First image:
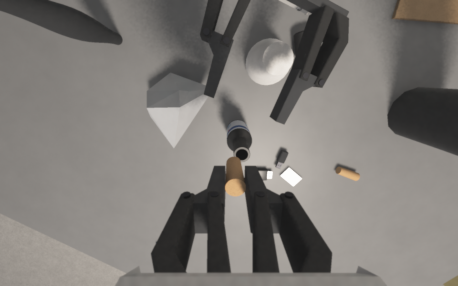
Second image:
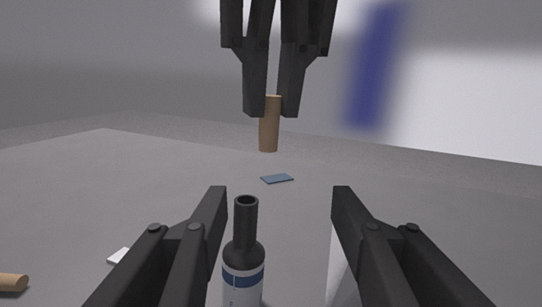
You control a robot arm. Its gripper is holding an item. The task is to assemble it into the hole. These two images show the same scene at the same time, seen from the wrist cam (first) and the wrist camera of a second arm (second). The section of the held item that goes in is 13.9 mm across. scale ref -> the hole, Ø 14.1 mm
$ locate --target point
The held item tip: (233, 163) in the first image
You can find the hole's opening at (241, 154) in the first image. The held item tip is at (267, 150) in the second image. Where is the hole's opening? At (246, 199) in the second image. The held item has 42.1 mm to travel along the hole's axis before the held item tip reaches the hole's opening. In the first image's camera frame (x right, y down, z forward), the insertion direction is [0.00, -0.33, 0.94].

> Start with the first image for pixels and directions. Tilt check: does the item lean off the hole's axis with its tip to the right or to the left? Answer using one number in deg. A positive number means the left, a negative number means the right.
0
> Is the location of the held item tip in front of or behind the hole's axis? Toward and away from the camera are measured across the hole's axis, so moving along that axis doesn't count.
in front
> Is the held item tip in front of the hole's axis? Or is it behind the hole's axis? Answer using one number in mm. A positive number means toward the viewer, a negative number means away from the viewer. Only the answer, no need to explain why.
+11.2
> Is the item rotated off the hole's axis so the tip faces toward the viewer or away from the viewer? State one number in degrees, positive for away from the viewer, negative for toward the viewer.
-2
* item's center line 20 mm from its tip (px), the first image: (234, 175)
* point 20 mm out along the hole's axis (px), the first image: (243, 162)
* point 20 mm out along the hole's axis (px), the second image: (247, 175)
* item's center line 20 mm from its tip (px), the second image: (269, 121)
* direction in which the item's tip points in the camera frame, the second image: [-0.05, 0.96, 0.28]
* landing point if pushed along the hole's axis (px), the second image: (263, 204)
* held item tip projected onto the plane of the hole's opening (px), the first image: (232, 146)
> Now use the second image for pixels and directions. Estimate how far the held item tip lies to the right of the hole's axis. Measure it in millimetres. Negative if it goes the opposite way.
+13.2
